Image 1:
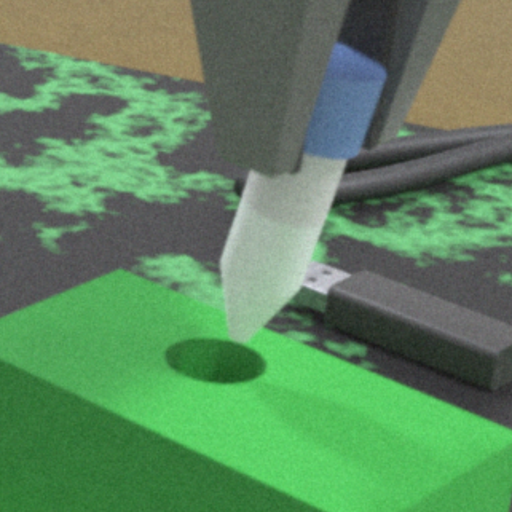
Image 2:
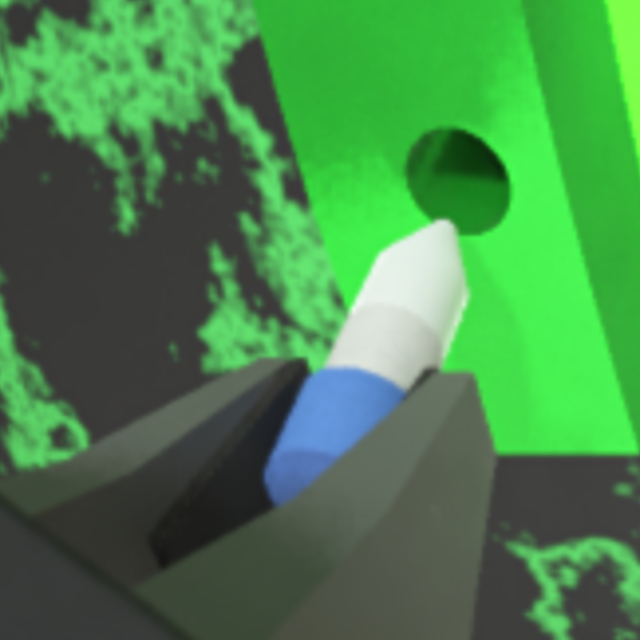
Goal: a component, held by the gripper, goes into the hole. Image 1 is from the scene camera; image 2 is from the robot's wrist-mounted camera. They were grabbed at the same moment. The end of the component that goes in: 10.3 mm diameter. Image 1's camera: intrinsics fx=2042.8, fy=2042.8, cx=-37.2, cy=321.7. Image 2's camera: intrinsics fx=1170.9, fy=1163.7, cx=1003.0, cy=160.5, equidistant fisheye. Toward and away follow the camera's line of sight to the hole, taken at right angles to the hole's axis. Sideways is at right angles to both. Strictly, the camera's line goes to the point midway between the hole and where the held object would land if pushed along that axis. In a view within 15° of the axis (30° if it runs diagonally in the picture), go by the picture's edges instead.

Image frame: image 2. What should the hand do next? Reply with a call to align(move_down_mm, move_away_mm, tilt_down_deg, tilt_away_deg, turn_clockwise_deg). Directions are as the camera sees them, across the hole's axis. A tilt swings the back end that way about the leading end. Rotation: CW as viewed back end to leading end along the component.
align(-2.4, -2.3, -11, -2, 0)
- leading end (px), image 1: [238, 337]
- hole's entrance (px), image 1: [215, 360]
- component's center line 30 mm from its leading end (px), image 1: [313, 122]
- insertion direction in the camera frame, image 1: [-0.05, 0.90, 0.43]
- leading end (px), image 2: [444, 229]
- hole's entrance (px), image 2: [457, 182]
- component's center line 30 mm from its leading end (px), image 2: [358, 430]
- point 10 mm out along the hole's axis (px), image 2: [419, 224]
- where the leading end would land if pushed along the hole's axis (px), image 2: [461, 209]
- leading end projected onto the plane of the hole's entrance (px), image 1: [234, 370]
